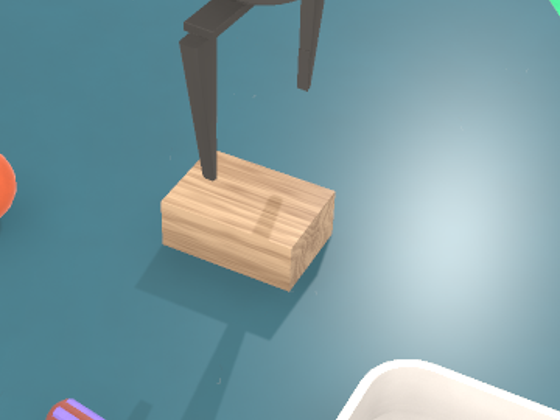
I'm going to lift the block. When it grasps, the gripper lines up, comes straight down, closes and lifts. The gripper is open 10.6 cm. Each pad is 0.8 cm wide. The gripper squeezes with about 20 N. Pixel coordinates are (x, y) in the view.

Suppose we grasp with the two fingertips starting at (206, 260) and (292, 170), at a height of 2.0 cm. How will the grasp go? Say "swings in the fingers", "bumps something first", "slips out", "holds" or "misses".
holds
